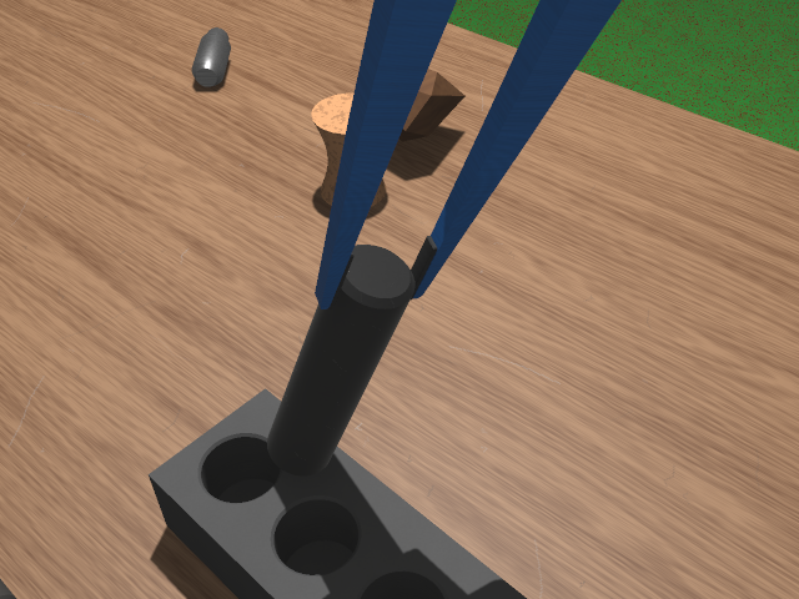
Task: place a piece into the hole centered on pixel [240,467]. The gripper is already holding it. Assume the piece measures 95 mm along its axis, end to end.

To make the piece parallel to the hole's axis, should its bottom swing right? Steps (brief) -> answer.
Bottom at x=298, y=449
50 mm back along its center line: x=335, y=366
If it were straight, that would be at x=284, y=351
The difference has a component of 46.2 px right
At about 3.28 px/mm, that's 46.2 / 3.28 = 14.1 mm
Its upper end leans asin(14.1 / 50) = 16° that way, so its bottom points left
Final answer: Yes
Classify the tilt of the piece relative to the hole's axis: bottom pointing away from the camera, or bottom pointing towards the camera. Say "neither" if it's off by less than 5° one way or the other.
Away
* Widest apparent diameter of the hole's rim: 81 px
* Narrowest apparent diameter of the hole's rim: 64 px
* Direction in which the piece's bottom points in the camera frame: [-0.31, 0.63, 0.71]
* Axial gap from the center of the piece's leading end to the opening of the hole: 4.2 mm
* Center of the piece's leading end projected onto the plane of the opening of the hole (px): x=299, y=456
